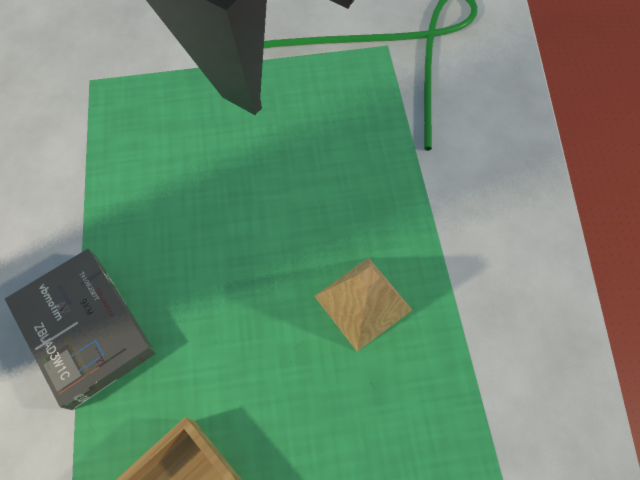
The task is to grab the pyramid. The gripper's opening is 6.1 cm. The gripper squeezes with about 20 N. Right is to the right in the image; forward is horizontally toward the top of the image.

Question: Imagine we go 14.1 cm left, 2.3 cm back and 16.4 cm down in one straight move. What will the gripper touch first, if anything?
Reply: Nothing
